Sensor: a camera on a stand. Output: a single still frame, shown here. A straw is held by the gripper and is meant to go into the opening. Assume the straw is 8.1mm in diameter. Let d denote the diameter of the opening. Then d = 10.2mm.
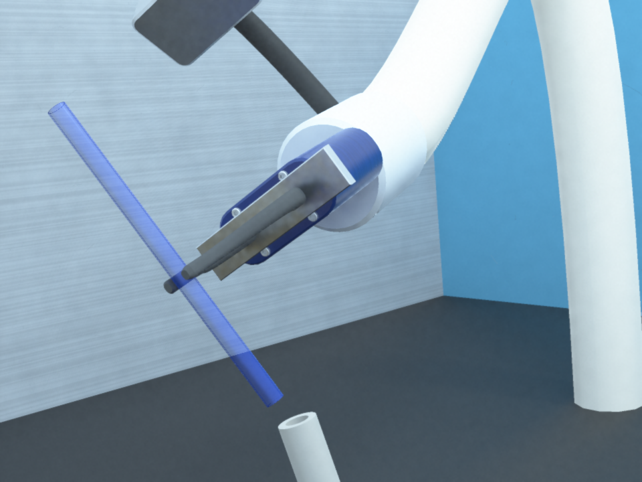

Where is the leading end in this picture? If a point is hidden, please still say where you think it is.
(275, 401)

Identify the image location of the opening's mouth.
(297, 420)

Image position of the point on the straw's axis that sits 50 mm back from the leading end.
(201, 302)

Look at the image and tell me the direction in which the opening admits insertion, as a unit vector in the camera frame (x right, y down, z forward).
[0.33, 0.94, 0.07]

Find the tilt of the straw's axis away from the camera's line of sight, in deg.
82°

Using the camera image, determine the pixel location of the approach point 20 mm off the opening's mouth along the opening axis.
(281, 375)

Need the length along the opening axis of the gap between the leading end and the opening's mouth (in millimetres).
12.6 mm

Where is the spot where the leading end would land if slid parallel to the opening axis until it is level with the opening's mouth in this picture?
(285, 429)

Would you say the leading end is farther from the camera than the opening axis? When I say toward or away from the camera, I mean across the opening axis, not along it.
No

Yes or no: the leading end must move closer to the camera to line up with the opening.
No

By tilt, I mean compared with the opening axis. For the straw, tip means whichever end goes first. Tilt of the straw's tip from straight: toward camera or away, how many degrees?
Toward, 4°

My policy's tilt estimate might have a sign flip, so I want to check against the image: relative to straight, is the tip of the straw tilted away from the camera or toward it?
The tip is tilted toward the camera.

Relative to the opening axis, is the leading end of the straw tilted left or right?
Right

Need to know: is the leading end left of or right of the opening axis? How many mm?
Left, 5.7 mm

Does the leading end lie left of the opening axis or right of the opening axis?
Left
